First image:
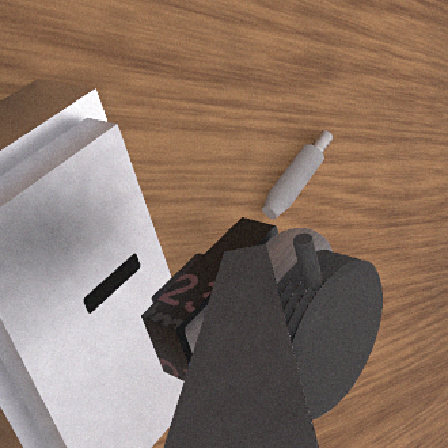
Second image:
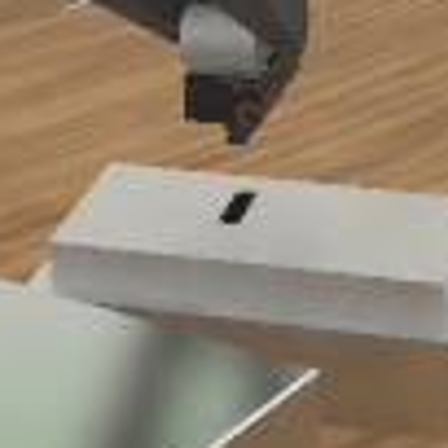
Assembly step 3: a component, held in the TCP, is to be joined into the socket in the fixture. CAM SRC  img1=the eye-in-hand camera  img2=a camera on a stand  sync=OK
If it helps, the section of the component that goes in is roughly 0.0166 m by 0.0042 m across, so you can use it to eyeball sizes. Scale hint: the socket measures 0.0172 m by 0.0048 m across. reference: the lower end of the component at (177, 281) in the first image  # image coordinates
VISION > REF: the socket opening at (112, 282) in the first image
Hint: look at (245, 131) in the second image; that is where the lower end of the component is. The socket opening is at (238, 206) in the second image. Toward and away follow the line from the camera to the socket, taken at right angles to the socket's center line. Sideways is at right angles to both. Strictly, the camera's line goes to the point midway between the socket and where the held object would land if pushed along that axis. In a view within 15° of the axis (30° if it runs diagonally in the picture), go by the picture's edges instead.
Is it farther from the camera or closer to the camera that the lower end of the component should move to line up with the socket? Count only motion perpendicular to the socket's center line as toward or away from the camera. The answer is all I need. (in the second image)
Closer
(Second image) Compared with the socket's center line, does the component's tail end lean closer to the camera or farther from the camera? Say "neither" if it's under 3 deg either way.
neither
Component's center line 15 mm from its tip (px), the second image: (242, 64)
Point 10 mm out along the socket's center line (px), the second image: (237, 163)
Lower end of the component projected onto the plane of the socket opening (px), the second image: (245, 194)
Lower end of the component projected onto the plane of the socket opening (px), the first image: (132, 264)
